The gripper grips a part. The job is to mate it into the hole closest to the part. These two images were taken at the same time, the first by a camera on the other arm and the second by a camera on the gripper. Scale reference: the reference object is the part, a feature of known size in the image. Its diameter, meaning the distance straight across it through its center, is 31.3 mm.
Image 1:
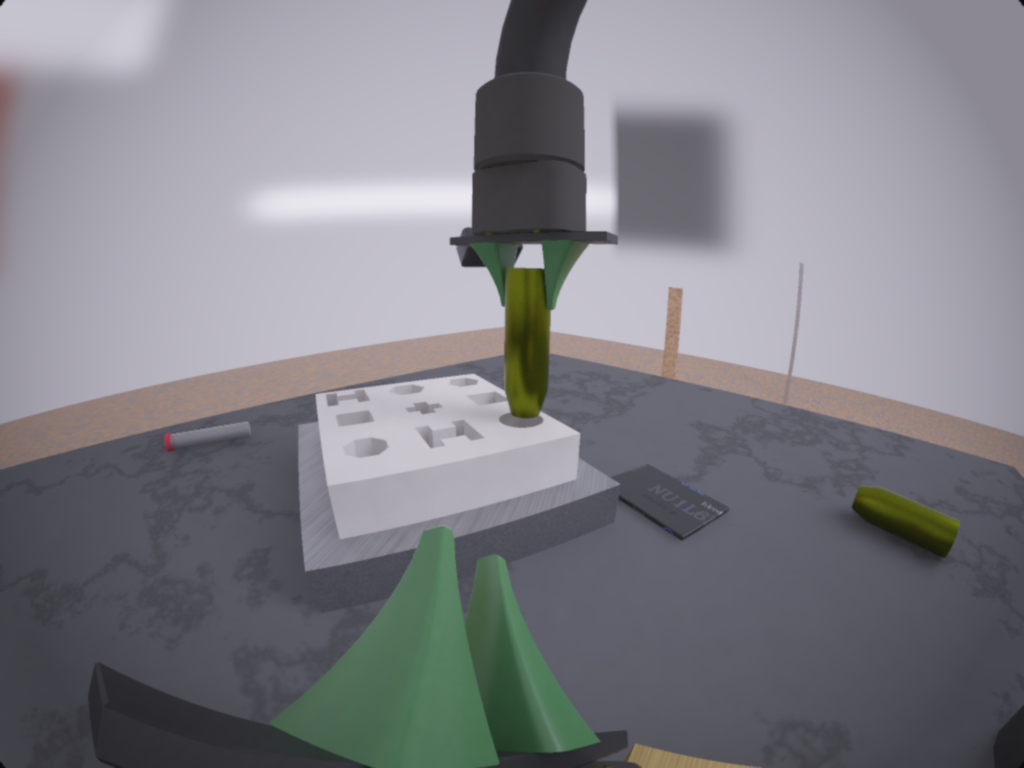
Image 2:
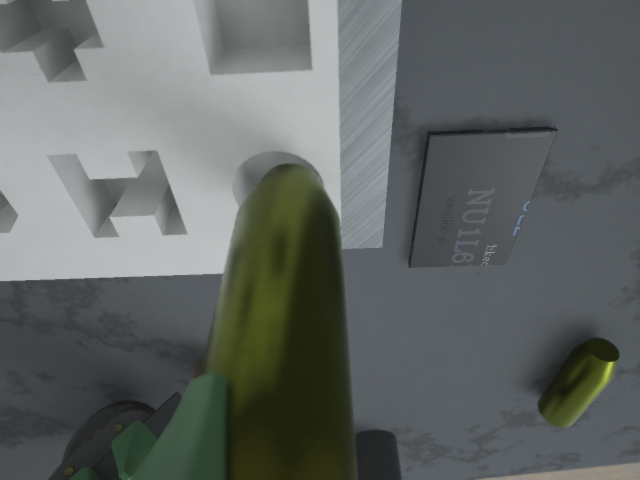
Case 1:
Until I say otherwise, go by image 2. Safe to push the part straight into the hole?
Not yet. Shift the part 4 mm to the left and 3 mm further from the camera. Then push it straight in.
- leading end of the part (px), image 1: [525, 413]
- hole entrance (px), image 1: [521, 419]
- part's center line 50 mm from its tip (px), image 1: [527, 344]
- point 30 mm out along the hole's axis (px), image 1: [522, 378]
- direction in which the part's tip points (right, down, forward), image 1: [-0.02, 0.96, 0.27]
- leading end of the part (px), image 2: [291, 190]
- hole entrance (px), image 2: [278, 191]
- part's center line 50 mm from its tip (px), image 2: [281, 311]
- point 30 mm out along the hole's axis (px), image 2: [270, 253]
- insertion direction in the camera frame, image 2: [0.00, -0.68, 0.73]
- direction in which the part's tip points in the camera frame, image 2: [-0.01, -0.68, 0.73]
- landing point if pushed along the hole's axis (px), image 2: [291, 185]
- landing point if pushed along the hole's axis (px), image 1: [525, 417]
